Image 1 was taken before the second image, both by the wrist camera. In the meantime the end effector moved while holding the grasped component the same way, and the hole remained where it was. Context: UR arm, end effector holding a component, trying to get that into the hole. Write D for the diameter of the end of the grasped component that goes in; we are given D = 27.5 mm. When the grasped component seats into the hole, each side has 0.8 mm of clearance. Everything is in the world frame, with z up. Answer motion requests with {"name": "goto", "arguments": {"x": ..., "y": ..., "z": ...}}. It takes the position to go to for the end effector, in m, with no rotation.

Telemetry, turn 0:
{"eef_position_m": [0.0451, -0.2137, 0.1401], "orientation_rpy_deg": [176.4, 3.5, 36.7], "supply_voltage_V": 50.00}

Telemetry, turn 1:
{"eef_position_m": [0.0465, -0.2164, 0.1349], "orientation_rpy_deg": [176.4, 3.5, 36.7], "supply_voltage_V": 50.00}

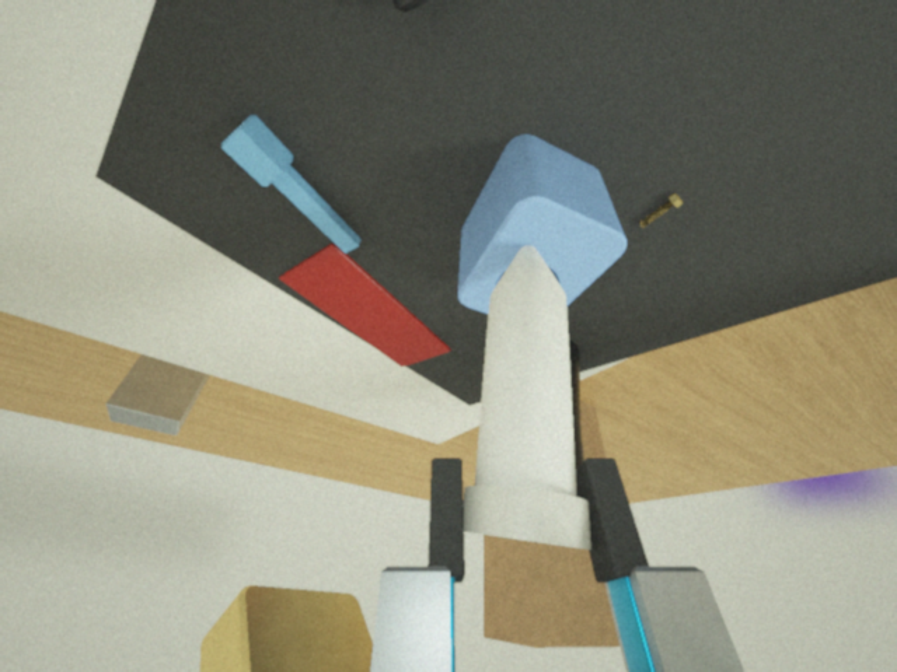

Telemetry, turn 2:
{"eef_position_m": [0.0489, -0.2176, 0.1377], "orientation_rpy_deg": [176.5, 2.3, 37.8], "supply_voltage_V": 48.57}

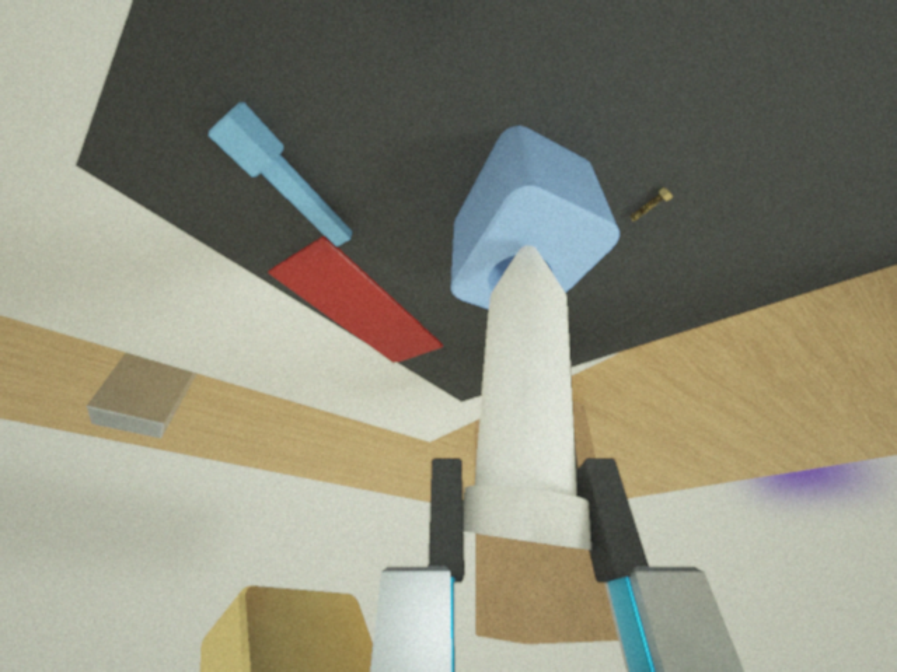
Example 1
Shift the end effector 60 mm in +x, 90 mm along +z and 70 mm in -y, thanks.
{"name": "goto", "arguments": {"x": 0.1089, "y": -0.2876, "z": 0.2277}}

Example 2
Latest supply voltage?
48.57 V

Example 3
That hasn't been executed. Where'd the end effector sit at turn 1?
[0.0465, -0.2164, 0.1349]

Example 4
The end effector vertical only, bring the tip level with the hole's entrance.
{"name": "goto", "arguments": {"x": 0.0489, "y": -0.2176, "z": 0.1341}}
